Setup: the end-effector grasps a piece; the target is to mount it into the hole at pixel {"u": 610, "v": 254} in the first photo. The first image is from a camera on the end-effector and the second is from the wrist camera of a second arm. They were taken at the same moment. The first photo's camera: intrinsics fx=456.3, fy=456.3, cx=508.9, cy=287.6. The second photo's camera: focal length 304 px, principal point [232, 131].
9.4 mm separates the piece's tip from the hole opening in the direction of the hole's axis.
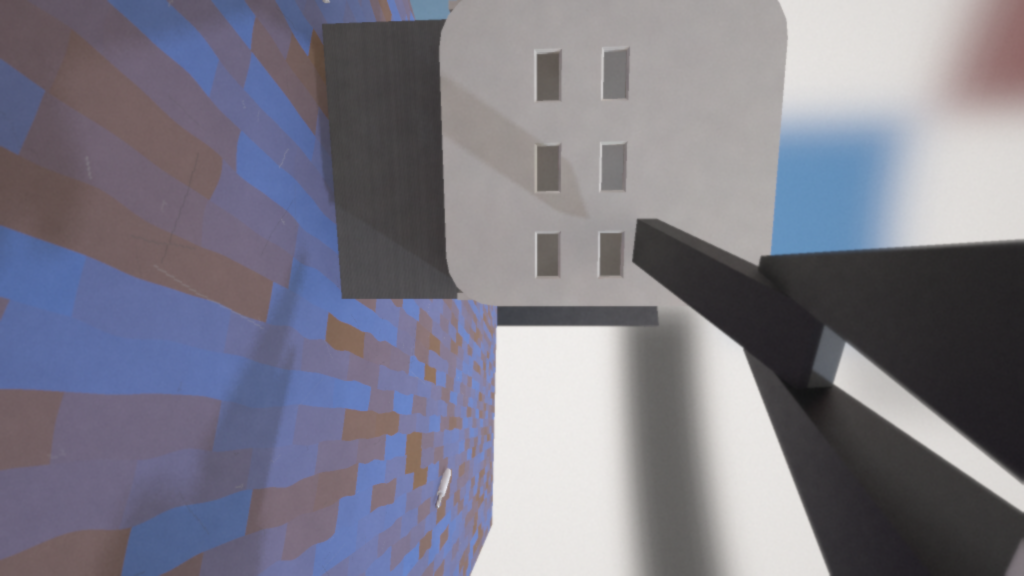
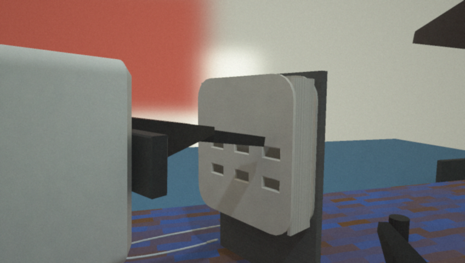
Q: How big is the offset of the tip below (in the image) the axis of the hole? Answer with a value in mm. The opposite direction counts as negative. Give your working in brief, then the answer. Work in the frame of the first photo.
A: Tip at [642, 239], hole at [610, 254]
Gap along the axis ≈ 9.4 mm
Pushed straight in, it lands at [637, 238]
Its miss has a component of 16.7 px up in the image
Scale that way ≈ 2.57 px/mm
Offset = 16.7 / 2.57 = 6.5 mm
Answer: -6.5
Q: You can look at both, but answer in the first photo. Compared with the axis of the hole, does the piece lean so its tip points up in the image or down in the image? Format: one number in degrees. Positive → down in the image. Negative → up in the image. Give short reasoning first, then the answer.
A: Tip at [642, 239]
50 mm back along its center line: [716, 284]
If it were straight, that would be at [687, 250]
The difference has a component of 34.6 px down in the image
At about 3.8 px/mm, that's 34.6 / 3.8 = 9.1 mm
Its rear end leans asin(9.1 / 50) = 10° that way, so its tip points up in the image
Answer: -10
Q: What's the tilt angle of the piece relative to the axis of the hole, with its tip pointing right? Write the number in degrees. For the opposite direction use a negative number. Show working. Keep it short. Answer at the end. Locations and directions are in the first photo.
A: Tip at [642, 239]
50 mm back along its center line: [716, 284]
If it were straight, that would be at [687, 250]
The difference has a component of 33.3 px right
At about 3.9 px/mm, that's 33.3 / 3.9 = 8.5 mm
Its rear end leans asin(8.5 / 50) = 10° that way, so its tip points left
Answer: -10
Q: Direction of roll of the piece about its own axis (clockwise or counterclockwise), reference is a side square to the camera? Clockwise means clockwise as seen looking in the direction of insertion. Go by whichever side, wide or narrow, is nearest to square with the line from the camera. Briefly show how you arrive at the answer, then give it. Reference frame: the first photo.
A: Across its tip, its midline runs from [640, 257] to [645, 220]
Square to the camera, that would run from [632, 255] to [654, 223]
So it's rolled about 30° counterclockwise
Answer: Counterclockwise
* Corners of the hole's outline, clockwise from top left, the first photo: [600, 233], [622, 232], [621, 276], [599, 276]
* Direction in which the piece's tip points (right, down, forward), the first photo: [-0.11, -0.34, 0.93]
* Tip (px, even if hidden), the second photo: [256, 140]
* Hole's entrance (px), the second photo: [270, 153]
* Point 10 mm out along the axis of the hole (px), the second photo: [261, 154]
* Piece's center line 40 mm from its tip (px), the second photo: [223, 137]
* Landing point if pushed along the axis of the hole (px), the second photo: [264, 139]
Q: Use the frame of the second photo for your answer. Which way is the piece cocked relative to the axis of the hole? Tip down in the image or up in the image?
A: Down
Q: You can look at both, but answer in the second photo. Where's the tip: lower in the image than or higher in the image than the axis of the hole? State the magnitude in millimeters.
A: Higher, 11.2 mm
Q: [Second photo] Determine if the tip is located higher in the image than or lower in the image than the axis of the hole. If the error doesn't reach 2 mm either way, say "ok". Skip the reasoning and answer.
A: Higher
